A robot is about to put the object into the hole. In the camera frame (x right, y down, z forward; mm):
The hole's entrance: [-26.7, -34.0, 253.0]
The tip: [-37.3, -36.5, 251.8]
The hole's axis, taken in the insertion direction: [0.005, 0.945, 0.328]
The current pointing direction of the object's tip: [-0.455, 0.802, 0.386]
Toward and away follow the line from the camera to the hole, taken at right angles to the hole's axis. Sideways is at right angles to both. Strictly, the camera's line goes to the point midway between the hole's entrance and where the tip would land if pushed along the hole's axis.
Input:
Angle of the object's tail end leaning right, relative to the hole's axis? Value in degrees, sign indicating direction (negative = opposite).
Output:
+26

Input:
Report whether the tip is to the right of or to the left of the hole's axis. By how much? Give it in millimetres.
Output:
left, 10.5 mm

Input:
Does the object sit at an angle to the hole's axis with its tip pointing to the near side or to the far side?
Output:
far side
